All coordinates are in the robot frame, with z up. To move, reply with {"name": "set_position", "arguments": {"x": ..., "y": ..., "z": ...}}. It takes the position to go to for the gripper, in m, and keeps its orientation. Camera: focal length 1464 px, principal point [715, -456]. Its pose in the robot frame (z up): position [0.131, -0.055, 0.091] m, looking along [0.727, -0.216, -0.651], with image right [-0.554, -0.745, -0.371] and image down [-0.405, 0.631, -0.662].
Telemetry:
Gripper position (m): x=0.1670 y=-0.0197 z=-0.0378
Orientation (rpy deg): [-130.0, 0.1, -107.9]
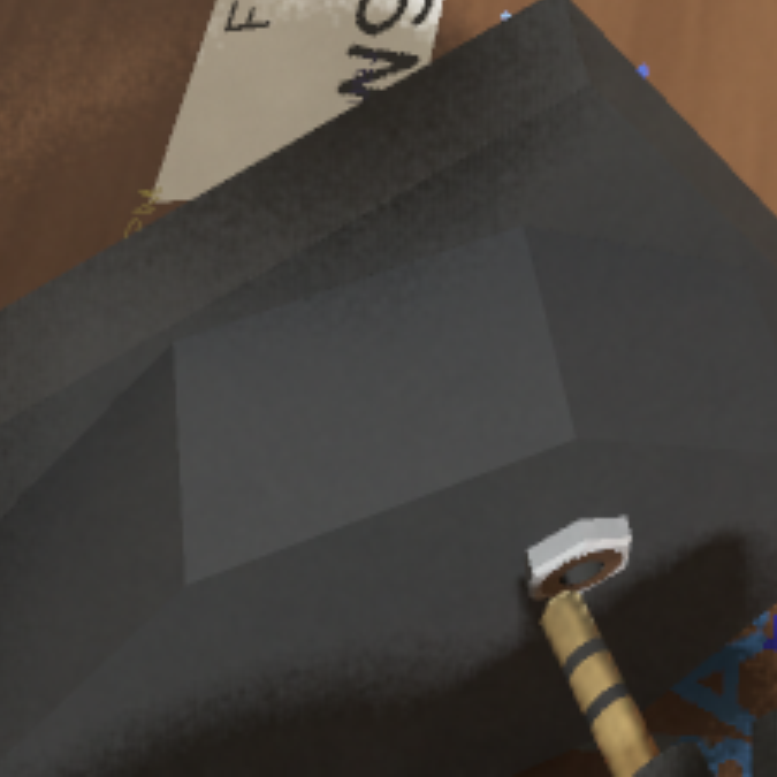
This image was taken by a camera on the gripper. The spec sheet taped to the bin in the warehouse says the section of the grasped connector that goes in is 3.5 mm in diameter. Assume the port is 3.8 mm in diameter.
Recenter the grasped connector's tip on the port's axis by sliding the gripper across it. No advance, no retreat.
{"name": "set_position", "arguments": {"x": 0.1667, "y": -0.0206, "z": -0.0419}}
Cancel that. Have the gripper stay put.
{"name": "set_position", "arguments": {"x": 0.1670, "y": -0.0197, "z": -0.0378}}
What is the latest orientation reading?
[-130.0, 0.1, -107.9]
